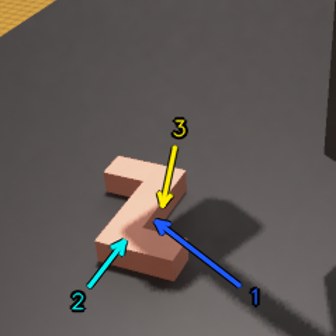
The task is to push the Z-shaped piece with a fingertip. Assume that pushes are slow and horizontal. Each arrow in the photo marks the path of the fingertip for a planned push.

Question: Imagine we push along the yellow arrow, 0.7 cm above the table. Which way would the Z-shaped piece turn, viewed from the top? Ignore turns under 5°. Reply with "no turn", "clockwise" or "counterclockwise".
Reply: clockwise
